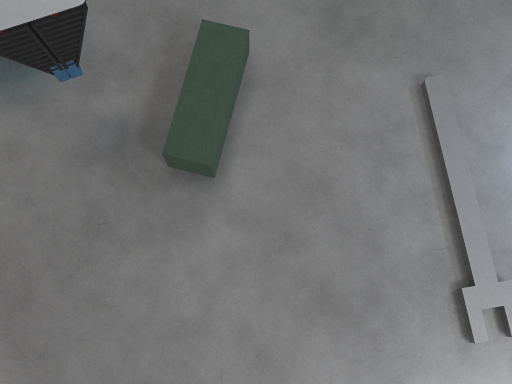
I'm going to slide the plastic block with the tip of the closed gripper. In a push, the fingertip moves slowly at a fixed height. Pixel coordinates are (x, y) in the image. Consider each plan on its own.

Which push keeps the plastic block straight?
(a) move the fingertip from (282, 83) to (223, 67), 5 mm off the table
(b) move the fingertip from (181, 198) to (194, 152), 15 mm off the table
(b)
